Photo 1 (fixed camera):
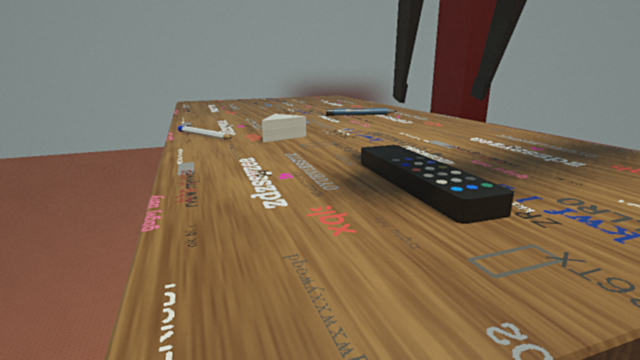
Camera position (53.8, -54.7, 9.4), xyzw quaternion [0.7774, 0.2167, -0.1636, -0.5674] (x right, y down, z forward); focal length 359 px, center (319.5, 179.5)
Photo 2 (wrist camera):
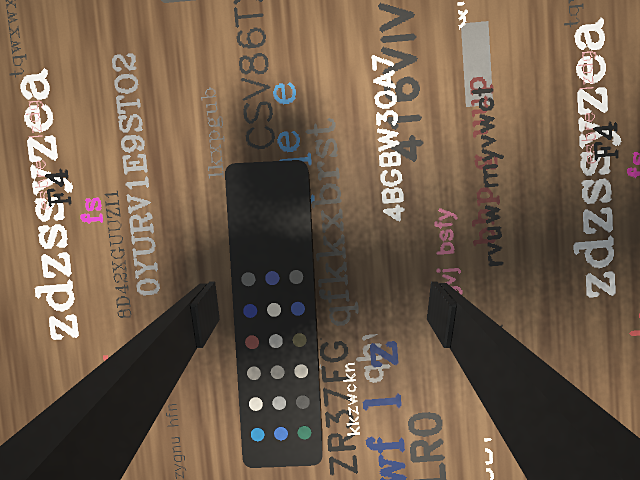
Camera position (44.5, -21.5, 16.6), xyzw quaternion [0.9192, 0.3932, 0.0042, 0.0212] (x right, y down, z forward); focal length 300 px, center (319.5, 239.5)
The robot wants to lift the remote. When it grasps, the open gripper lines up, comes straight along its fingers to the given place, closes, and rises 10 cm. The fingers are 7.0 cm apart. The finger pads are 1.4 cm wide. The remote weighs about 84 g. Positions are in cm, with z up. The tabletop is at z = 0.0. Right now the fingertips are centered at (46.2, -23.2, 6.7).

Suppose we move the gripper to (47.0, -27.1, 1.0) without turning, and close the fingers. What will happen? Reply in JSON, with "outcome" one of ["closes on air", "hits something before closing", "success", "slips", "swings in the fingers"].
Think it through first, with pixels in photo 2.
Open fingertips: (212, 335) and (345, 335)
Their height above the table: 1.0 cm
Way in: clear.
The fingers overlap it by 0.9 cm from their tips.
Width at the pads: 4.1 cm
Once gripped, the pads press on it head-on.
Weight: about 84 g
Center of mass: (277, 312)
The pads can hold that.
Answer: {"outcome": "success"}
